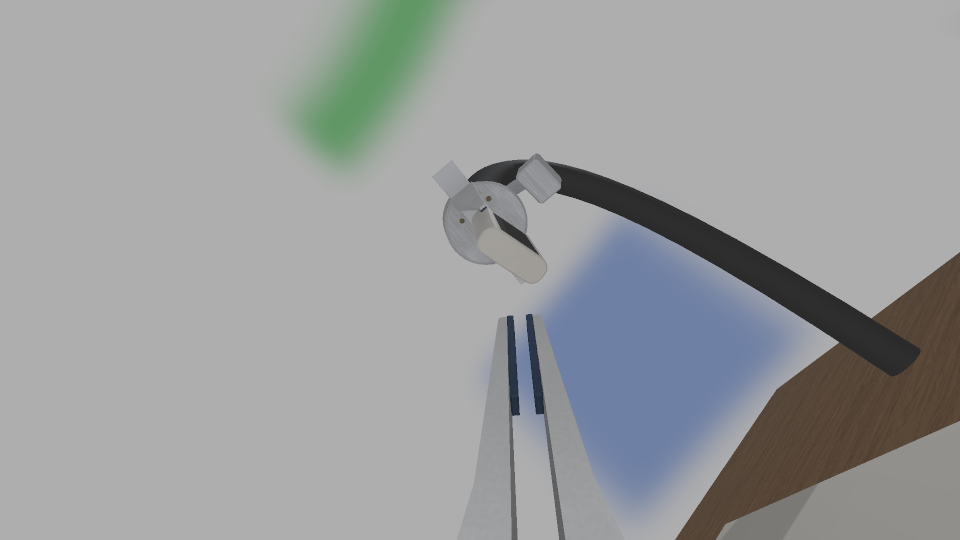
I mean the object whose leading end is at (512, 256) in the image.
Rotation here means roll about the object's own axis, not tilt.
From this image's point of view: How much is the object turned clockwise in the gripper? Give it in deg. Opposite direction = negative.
-16.2
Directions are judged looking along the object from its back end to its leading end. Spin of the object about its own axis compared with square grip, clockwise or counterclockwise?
clockwise
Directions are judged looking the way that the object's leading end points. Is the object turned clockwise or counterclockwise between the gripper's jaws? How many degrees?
16.2° clockwise
